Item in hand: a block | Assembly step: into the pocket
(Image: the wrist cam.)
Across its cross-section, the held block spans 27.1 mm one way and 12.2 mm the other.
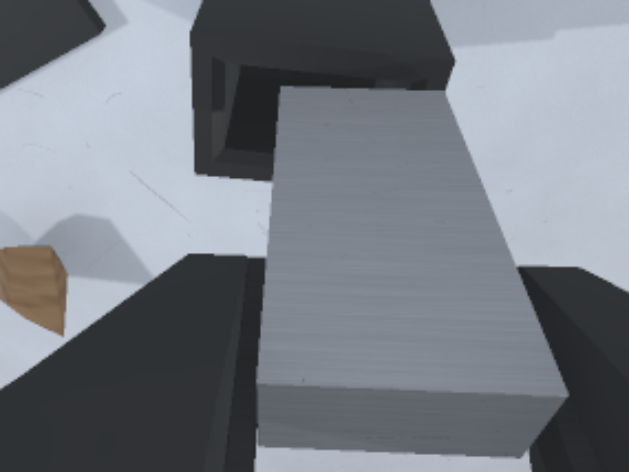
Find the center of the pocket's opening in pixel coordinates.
[312, 123]
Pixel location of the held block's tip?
[357, 121]
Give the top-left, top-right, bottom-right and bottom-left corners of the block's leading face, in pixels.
[280, 85], [444, 90], [428, 153], [279, 148]
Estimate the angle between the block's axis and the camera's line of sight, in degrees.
30
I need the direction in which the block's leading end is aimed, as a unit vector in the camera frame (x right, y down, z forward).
[0.04, -0.69, 0.72]
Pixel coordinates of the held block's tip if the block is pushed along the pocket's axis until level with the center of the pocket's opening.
[356, 113]
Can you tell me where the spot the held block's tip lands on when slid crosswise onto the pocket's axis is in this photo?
[312, 130]
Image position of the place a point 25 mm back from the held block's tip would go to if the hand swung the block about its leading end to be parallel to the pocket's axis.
[368, 216]
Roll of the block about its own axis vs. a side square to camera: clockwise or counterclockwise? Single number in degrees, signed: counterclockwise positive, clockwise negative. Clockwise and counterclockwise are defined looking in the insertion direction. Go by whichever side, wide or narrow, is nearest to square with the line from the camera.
-14
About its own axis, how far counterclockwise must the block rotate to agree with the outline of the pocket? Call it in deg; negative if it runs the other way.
-4
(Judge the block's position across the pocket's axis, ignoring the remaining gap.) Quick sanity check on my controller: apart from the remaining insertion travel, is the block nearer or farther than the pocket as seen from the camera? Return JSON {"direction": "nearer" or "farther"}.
{"direction": "nearer"}
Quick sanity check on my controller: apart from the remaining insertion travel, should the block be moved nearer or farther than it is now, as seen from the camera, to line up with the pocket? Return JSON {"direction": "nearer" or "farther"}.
{"direction": "farther"}
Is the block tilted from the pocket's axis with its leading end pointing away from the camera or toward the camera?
away
